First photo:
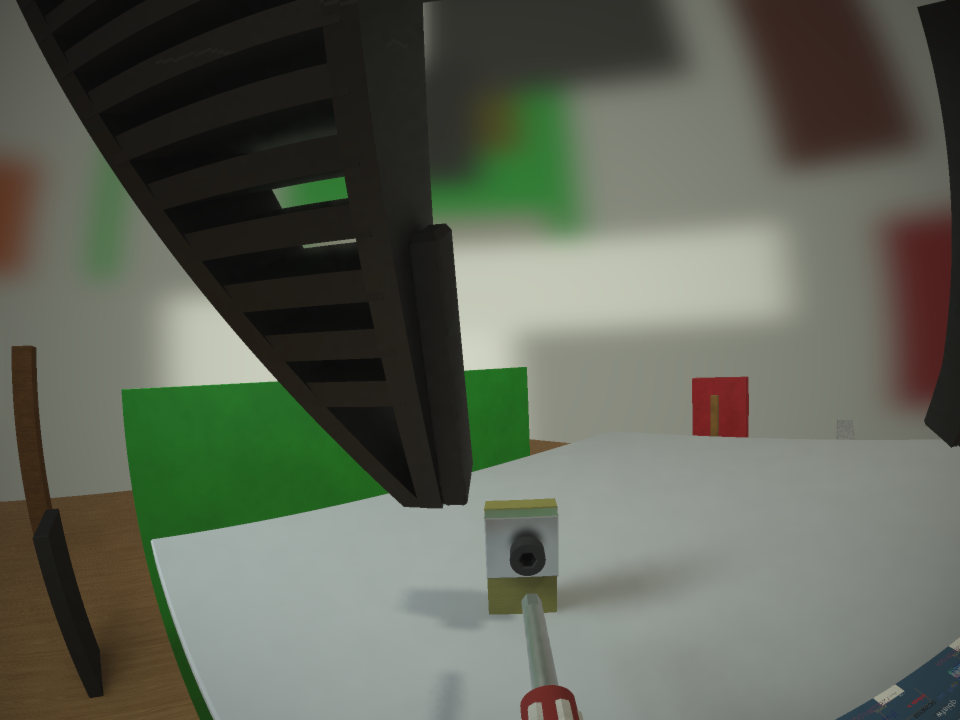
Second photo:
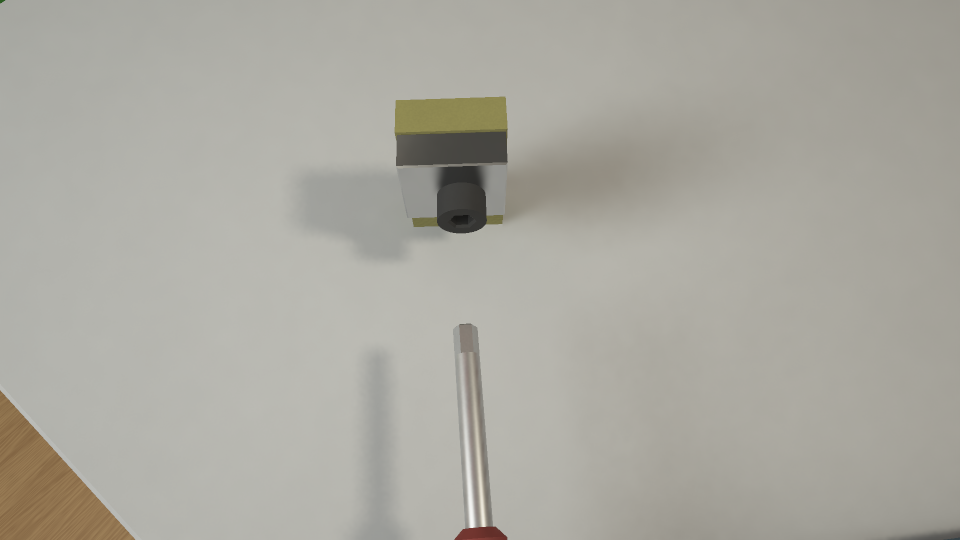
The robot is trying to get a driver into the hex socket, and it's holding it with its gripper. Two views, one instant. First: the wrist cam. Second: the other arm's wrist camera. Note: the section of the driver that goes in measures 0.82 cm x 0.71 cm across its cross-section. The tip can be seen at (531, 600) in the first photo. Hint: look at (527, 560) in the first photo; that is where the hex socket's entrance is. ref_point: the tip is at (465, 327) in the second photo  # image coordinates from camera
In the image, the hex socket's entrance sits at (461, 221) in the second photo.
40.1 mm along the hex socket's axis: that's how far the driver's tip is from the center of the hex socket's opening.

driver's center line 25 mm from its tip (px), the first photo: (536, 632)
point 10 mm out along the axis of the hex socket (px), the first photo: (528, 569)
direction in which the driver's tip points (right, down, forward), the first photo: [0.02, 0.00, 1.00]
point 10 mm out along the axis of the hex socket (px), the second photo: (462, 246)
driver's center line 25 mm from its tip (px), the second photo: (470, 401)
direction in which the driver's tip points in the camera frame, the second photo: [-0.07, -0.90, 0.42]
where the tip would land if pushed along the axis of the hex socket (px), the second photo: (462, 221)
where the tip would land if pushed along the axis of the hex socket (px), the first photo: (528, 560)
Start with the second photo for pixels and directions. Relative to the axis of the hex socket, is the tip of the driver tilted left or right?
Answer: left
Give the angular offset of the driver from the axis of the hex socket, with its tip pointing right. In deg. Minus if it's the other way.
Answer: -2
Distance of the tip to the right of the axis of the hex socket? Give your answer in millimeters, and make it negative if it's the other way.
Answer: 0
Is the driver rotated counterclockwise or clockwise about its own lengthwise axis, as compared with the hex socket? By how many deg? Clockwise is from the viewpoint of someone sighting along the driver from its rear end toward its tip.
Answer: 2 degrees clockwise
